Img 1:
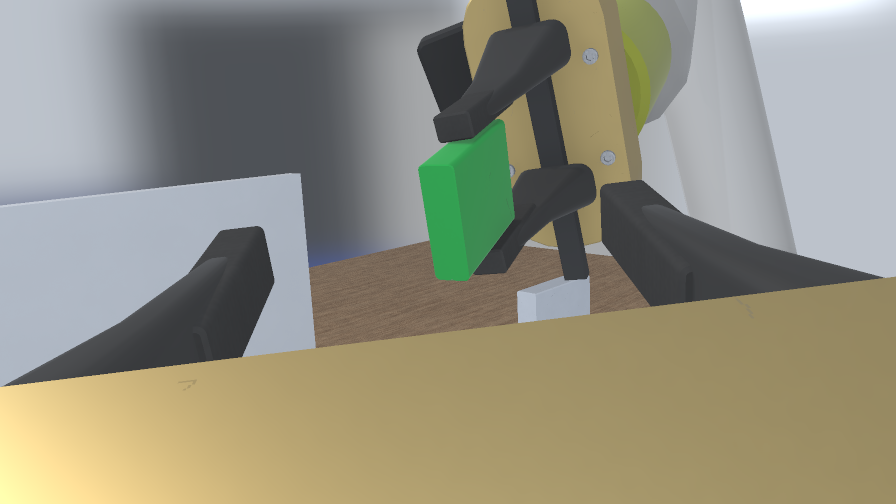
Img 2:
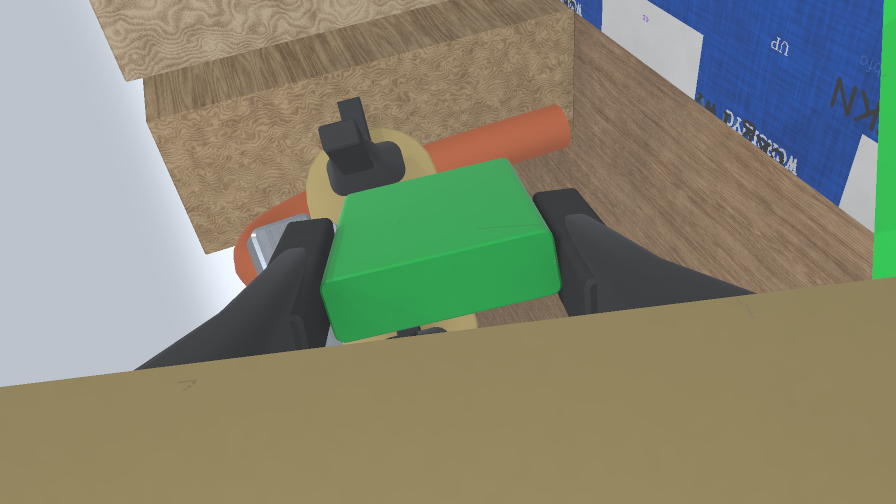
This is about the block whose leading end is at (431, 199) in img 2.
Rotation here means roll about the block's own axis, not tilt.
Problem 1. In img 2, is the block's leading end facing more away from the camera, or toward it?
away

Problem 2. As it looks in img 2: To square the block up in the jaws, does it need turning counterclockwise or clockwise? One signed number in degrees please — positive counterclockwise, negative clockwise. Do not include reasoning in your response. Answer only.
-7

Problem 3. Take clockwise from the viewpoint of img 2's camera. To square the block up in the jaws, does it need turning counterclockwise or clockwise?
clockwise

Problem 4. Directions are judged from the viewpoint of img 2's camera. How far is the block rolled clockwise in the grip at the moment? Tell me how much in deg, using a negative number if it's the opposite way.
-7

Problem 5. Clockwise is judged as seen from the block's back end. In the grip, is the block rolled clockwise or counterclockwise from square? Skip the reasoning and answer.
counterclockwise
